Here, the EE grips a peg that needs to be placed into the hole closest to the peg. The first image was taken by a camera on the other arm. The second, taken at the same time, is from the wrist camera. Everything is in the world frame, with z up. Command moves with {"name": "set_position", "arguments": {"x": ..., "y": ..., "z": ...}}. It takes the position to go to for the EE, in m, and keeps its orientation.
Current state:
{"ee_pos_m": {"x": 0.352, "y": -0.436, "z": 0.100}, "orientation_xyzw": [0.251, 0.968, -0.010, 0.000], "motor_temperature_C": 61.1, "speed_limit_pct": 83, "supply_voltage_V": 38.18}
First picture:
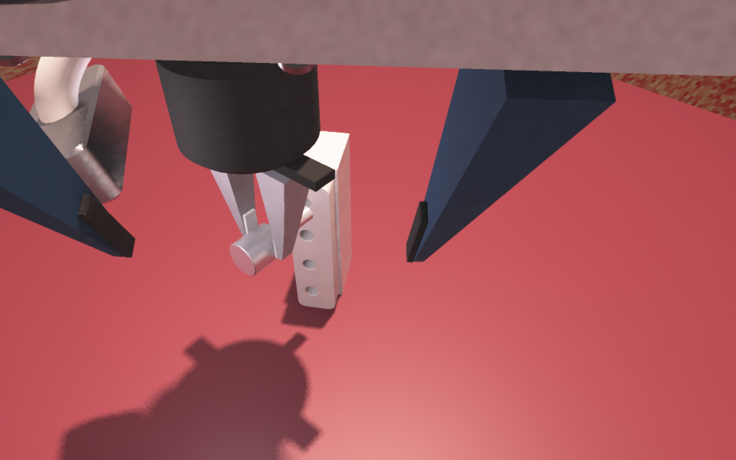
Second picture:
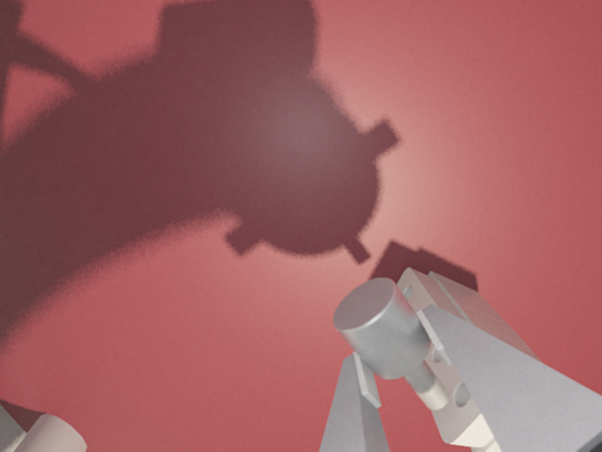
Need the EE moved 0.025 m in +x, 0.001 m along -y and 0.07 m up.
{"name": "set_position", "arguments": {"x": 0.377, "y": -0.437, "z": 0.170}}
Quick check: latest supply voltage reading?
38.18 V
